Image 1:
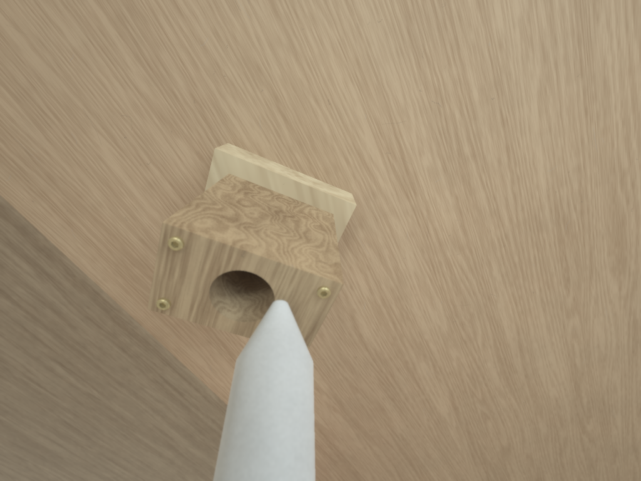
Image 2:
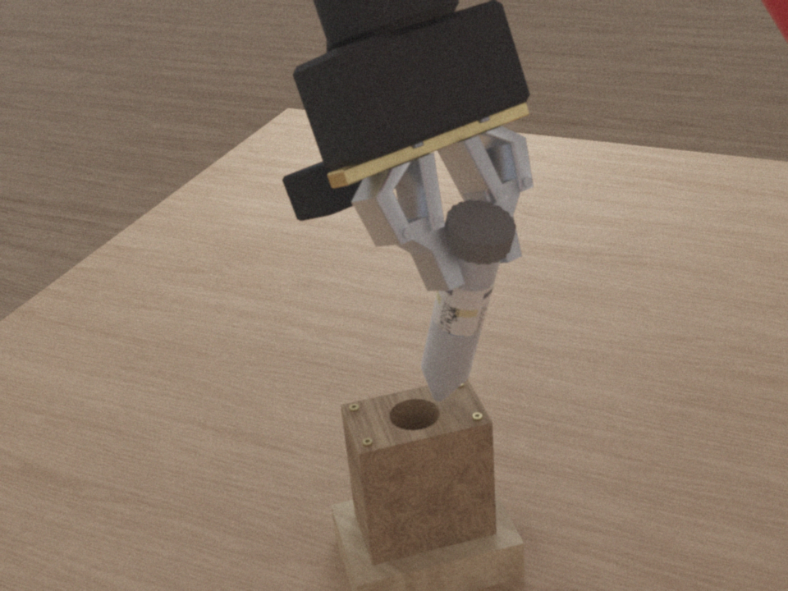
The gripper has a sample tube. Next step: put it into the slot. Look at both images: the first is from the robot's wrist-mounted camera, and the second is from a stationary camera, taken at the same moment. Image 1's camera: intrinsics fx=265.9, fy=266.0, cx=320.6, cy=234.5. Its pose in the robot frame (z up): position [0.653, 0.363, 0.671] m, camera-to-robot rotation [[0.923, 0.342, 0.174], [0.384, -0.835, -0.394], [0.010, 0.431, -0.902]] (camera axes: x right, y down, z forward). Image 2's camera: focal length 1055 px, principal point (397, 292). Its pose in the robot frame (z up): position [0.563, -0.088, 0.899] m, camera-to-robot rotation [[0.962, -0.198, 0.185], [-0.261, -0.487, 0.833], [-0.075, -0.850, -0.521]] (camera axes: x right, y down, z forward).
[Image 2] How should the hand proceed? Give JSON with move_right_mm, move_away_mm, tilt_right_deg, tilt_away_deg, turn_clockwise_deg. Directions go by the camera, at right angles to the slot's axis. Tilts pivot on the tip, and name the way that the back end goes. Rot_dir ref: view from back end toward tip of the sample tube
{"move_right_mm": -11.9, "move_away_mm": -7.9, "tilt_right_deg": -11, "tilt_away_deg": 13, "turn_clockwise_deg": 0}
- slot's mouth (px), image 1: (242, 297)
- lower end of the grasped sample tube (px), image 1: (280, 304)
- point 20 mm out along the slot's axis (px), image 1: (225, 340)
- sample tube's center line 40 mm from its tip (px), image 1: (268, 445)
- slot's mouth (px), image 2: (414, 414)
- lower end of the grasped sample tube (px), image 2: (438, 396)
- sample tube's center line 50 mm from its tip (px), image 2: (456, 323)
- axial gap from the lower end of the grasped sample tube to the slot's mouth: 3.2 mm
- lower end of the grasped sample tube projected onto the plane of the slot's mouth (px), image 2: (438, 402)
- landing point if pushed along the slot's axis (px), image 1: (281, 298)
